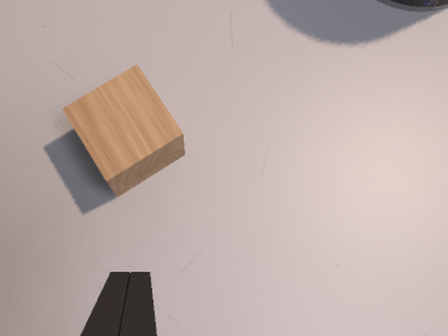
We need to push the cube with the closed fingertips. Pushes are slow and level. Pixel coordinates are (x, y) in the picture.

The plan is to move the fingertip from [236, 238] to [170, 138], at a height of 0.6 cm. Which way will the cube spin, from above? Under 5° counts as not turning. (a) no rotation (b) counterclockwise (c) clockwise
b
